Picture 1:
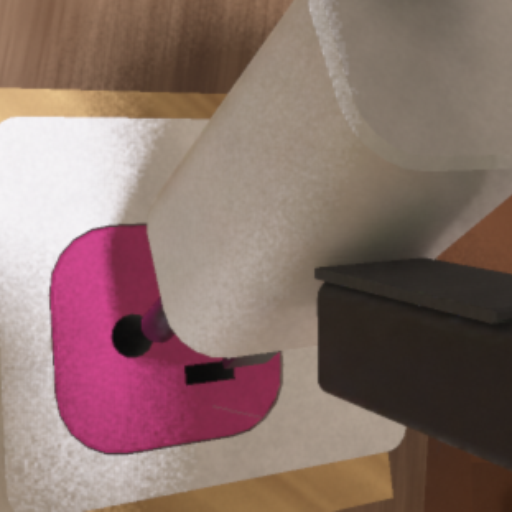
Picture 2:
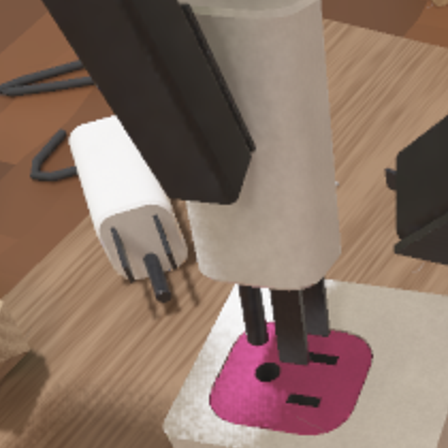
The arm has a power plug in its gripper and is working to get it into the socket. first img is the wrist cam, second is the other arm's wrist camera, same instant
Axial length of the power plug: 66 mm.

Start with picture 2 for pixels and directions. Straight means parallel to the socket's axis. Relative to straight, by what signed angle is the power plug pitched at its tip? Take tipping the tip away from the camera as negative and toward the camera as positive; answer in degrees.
+14°
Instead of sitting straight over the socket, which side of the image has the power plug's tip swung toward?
Left
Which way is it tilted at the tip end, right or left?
left
